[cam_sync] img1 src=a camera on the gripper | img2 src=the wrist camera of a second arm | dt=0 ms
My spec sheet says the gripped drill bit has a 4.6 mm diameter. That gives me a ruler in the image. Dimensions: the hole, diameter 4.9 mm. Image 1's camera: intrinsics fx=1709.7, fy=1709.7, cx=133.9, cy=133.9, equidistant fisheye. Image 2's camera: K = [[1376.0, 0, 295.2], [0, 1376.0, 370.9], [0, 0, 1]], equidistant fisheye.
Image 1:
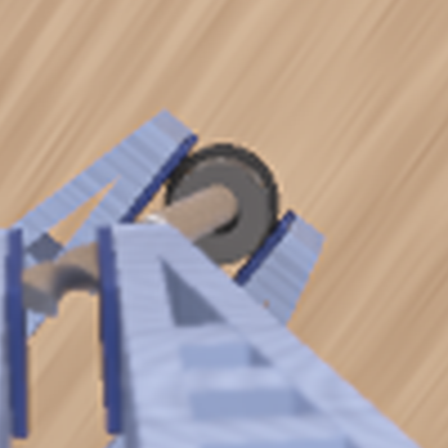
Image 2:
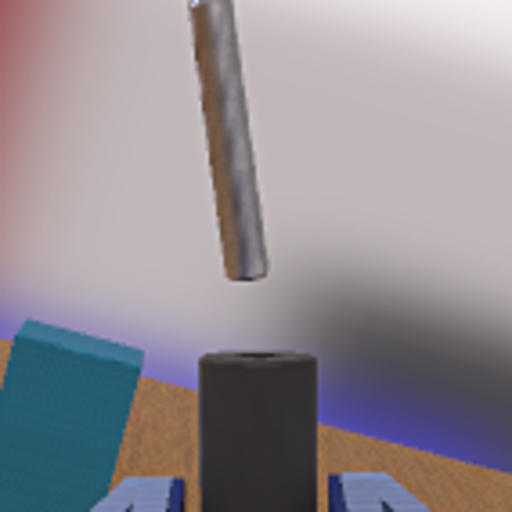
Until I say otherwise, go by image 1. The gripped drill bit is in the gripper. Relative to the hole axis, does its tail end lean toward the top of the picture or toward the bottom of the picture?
down
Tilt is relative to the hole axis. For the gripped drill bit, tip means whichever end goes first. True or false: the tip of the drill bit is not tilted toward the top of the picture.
False
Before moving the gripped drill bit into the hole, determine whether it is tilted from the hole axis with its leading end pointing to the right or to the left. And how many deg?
right, 12°
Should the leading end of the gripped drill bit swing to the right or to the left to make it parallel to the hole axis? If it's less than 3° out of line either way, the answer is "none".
left
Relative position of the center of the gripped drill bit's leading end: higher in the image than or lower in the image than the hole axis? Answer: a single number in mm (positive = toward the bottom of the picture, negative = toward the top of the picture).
-1.8
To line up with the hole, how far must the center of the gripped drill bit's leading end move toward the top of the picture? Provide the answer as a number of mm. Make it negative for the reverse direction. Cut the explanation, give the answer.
-1.8
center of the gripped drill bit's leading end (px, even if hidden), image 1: (218, 205)
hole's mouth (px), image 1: (219, 215)
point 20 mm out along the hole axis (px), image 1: (216, 229)
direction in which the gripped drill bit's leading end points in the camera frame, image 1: [0.28, -0.08, 0.96]
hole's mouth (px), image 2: (258, 355)
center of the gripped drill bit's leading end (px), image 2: (248, 277)
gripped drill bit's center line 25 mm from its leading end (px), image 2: (215, 38)
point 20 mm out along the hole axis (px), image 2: (259, 161)
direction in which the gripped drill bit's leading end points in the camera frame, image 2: [0.13, 0.96, 0.27]
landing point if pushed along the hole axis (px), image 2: (247, 354)
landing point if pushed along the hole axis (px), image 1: (219, 200)
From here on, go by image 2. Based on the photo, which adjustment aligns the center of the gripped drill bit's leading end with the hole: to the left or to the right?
right
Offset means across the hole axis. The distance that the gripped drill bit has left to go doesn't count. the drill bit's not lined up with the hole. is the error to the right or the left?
to the left
